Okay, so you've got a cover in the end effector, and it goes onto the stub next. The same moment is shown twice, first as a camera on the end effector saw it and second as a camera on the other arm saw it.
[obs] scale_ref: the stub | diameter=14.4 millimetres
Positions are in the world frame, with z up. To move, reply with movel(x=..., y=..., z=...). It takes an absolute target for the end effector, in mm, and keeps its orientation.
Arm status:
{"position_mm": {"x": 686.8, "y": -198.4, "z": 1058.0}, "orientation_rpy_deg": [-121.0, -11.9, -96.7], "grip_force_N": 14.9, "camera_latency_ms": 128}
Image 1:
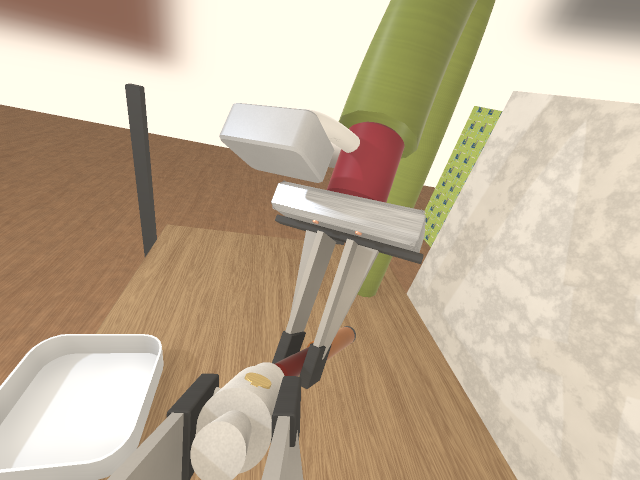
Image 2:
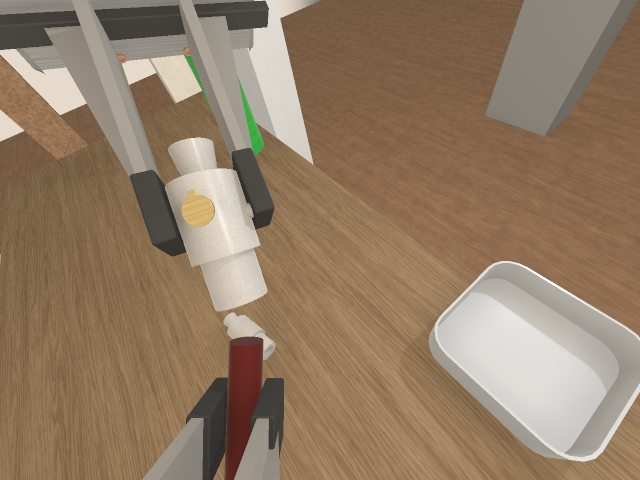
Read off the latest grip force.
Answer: 14.9 N
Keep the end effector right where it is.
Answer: movel(x=686.8, y=-198.4, z=1058.0)
